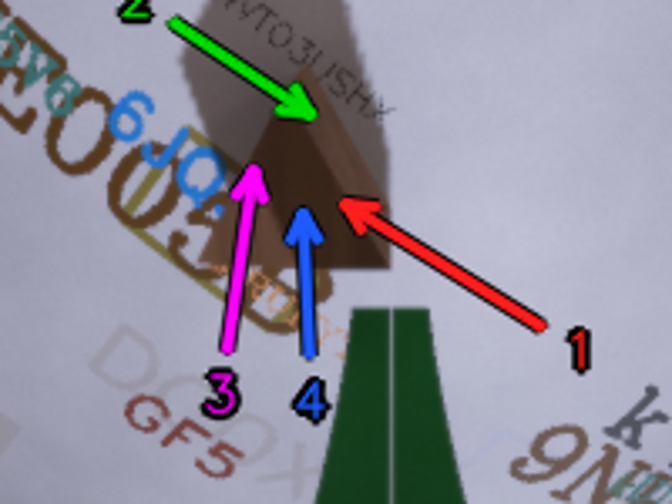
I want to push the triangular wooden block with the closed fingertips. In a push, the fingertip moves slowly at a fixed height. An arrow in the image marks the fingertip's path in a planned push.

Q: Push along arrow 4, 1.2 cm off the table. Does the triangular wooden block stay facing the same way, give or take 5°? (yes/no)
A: yes

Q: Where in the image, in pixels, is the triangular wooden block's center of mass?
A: (300, 183)

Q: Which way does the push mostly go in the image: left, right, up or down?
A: up

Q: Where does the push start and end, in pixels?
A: From (309, 353) to (303, 213)
